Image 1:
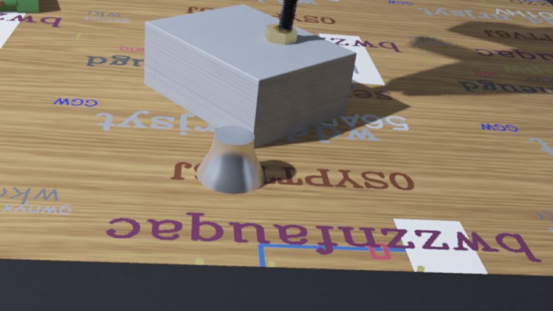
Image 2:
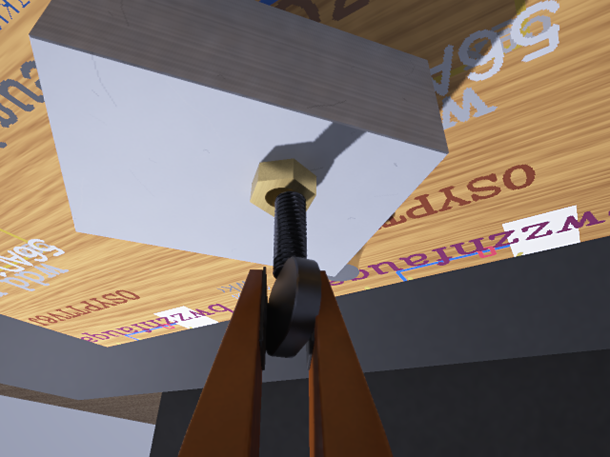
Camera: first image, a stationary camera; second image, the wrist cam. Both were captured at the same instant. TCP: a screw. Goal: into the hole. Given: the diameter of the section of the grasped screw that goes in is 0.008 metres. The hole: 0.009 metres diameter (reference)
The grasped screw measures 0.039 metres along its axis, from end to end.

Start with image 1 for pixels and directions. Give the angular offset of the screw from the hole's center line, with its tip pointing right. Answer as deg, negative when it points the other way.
-4

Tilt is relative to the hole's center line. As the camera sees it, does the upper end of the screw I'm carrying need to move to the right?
No

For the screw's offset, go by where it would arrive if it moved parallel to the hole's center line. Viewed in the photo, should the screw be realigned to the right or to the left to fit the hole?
Left

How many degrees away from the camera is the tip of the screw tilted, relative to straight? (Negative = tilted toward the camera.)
-4°

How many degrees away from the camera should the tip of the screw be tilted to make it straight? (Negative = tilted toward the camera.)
4°

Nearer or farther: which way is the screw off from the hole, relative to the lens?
Nearer

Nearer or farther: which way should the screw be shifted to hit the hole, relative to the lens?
Farther
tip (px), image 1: (285, 28)
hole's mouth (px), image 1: (281, 28)
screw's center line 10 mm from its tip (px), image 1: (288, 9)
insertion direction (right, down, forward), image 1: [-0.11, 0.87, 0.49]
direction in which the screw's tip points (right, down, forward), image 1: [-0.18, 0.89, 0.42]
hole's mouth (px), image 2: (282, 198)
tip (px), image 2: (290, 200)
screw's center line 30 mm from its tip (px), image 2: (289, 307)
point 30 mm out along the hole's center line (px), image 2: (275, 310)
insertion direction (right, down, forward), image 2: [0.02, -0.84, 0.54]
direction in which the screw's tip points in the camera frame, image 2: [-0.02, -0.79, 0.62]
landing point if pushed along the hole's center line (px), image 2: (290, 199)
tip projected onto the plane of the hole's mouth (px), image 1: (284, 29)
